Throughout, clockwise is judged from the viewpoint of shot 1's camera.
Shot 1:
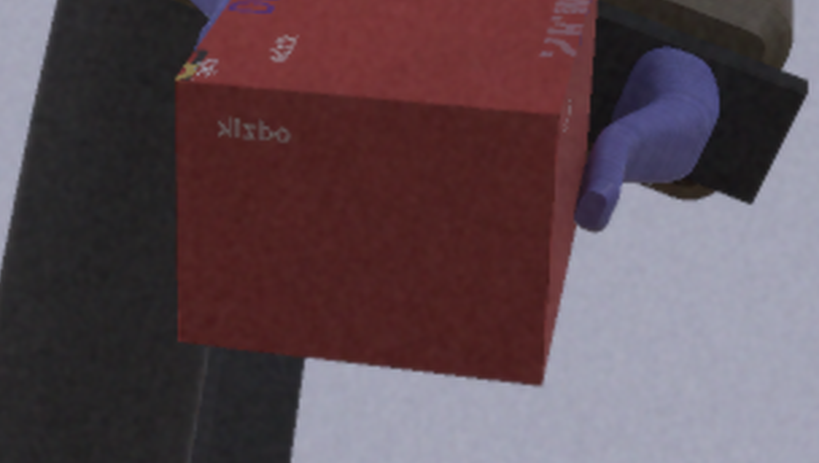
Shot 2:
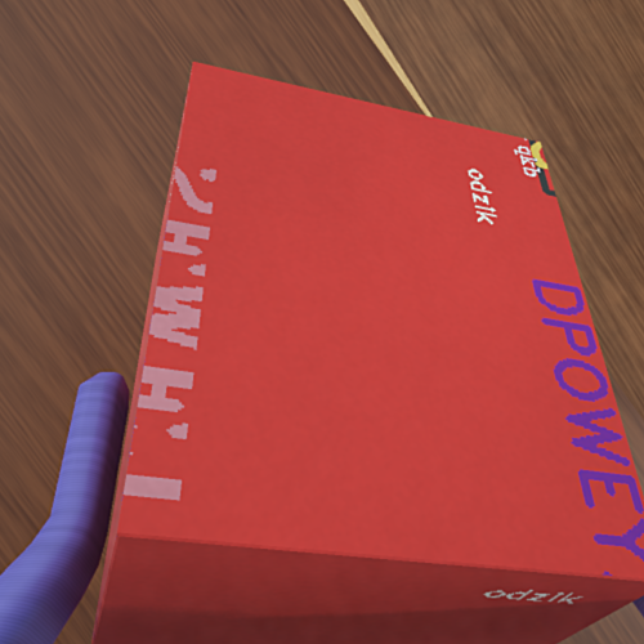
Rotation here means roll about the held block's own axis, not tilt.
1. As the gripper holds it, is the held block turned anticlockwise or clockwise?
Anticlockwise
